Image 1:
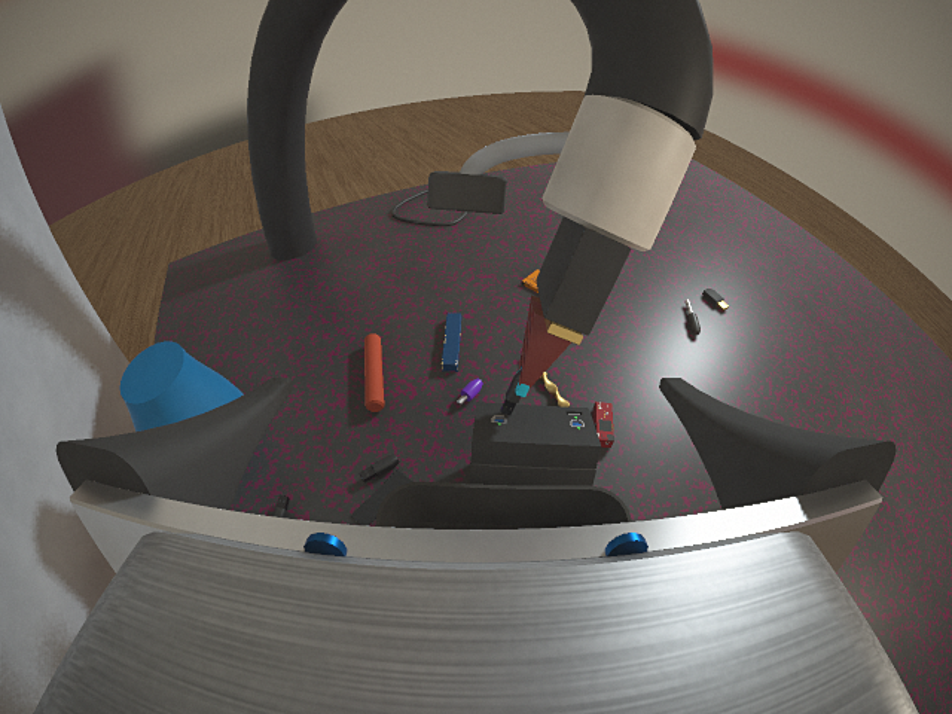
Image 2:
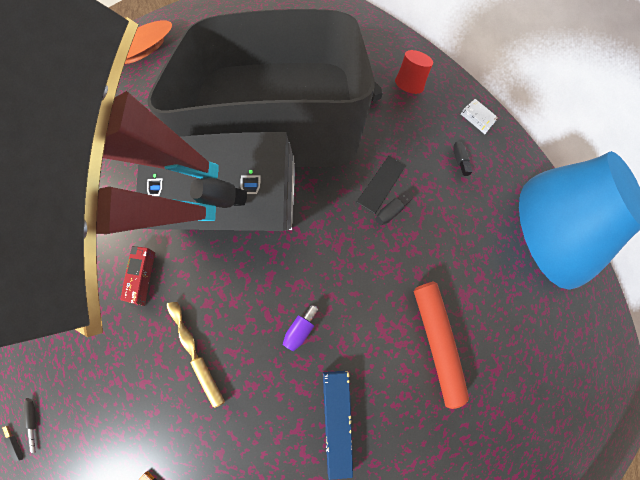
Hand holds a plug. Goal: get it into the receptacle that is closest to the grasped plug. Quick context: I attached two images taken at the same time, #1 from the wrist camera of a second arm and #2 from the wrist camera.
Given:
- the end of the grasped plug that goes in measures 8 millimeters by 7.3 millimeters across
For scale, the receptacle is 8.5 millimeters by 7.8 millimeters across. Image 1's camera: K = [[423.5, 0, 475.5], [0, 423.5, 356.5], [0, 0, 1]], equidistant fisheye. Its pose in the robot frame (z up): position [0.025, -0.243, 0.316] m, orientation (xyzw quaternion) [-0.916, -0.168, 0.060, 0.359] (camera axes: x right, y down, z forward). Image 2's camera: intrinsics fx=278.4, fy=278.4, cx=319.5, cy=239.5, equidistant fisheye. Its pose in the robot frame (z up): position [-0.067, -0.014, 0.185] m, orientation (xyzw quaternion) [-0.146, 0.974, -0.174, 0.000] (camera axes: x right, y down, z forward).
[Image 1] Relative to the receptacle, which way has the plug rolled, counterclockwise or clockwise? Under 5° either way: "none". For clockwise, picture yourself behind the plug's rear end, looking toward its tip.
none
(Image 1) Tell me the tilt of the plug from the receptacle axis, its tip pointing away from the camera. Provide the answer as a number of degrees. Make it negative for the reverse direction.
2
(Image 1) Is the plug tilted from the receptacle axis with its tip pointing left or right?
Left
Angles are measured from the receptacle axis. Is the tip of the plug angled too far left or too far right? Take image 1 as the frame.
Too far left
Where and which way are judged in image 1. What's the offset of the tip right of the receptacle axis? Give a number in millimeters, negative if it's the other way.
4.2
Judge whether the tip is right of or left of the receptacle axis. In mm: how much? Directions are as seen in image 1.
Right, 4.2 mm
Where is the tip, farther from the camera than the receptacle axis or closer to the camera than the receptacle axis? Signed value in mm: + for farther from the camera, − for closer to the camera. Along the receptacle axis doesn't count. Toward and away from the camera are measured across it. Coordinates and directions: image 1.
7.5
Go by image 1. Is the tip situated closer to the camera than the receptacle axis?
No
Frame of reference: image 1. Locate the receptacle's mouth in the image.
(499, 419)
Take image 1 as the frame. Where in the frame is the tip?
(505, 411)
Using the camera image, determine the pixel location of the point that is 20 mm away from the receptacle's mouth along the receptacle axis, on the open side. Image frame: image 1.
(500, 394)
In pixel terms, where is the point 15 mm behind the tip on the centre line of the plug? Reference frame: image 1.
(513, 395)
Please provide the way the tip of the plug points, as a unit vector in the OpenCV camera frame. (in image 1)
[-0.35, 0.83, 0.44]
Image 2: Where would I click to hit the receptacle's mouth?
(250, 184)
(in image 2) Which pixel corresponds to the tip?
(240, 198)
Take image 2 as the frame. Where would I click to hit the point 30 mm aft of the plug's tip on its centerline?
(202, 190)
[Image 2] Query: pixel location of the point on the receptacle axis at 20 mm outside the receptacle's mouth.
(241, 179)
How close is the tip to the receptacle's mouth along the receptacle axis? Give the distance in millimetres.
2.6 mm
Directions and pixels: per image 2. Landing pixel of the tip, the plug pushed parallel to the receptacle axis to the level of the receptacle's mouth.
(241, 199)
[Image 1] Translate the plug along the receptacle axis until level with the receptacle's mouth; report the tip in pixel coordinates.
(505, 414)
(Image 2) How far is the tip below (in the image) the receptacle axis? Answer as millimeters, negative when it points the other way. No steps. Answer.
7.3
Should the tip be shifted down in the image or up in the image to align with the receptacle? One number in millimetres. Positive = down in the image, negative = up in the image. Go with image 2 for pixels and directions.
-7.3
